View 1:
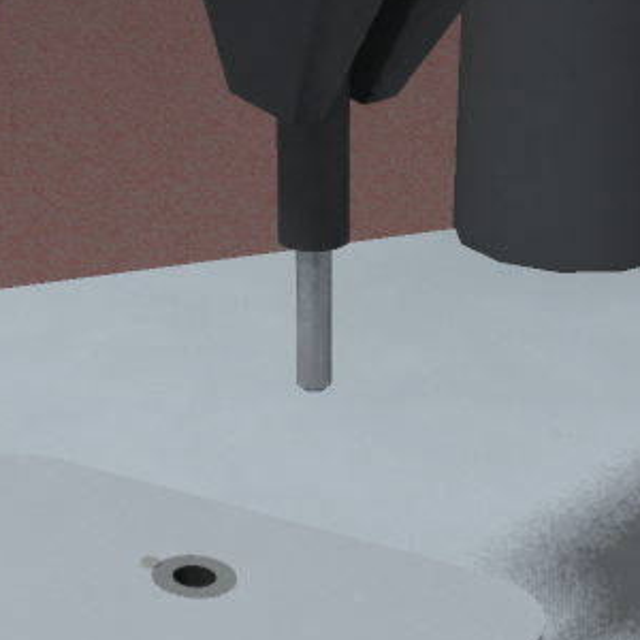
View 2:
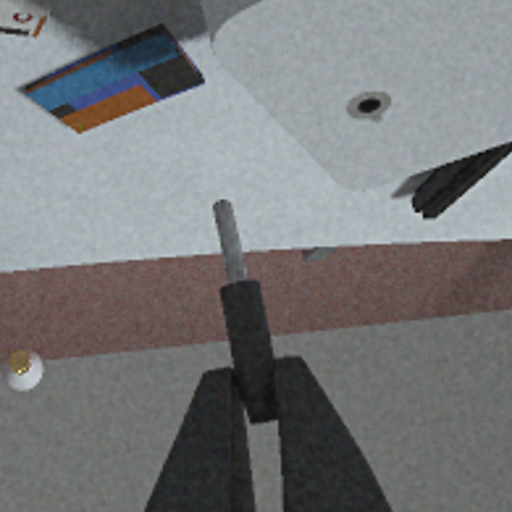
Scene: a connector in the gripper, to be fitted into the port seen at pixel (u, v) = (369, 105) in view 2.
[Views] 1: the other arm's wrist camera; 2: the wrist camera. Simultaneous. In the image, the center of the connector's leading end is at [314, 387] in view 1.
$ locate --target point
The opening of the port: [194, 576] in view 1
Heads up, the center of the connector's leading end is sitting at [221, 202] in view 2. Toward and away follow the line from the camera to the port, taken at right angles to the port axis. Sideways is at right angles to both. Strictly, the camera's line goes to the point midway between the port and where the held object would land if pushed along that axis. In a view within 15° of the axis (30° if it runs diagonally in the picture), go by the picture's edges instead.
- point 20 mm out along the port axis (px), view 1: [207, 404]
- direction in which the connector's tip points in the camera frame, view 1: [-0.01, 0.90, 0.44]
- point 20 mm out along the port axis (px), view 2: [398, 198]
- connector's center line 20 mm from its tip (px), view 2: [241, 296]
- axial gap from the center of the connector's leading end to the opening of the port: 7 mm
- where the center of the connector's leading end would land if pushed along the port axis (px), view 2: [216, 171]
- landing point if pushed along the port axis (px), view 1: [308, 444]
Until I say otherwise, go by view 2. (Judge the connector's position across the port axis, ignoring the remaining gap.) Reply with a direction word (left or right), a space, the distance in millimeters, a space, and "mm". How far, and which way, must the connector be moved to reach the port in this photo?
right 33 mm
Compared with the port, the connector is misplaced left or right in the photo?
Left
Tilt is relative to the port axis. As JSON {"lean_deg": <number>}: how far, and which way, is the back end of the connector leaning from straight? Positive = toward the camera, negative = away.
{"lean_deg": -5}
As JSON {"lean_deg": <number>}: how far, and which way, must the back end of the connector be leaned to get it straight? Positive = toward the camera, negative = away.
{"lean_deg": 5}
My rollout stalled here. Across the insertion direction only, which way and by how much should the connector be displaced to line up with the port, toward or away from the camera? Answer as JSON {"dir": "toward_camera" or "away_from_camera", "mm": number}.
{"dir": "toward_camera", "mm": 12}
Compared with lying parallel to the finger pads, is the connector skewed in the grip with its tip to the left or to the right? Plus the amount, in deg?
2° left
